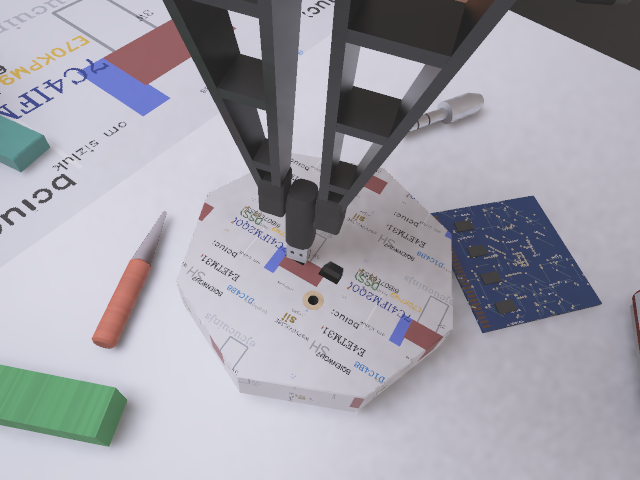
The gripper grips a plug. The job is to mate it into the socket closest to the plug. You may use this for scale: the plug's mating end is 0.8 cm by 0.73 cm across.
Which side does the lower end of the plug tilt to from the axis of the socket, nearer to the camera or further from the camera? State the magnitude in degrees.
Further, 3 degrees

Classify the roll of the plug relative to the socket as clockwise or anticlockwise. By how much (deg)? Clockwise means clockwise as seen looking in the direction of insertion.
Anticlockwise, 12 degrees

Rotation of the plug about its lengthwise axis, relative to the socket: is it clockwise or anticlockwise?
Anticlockwise

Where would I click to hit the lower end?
(299, 252)

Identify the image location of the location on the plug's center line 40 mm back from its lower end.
(303, 192)

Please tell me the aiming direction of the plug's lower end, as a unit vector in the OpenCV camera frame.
[-0.07, 0.51, 0.86]

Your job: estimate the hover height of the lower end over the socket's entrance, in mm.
0 mm

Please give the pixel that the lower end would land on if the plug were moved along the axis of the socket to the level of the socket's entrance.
(299, 253)

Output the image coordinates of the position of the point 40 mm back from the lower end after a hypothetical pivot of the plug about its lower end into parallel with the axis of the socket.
(306, 188)

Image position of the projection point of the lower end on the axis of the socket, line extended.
(299, 252)

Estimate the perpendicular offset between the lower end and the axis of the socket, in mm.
0 mm

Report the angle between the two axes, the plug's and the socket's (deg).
3 degrees
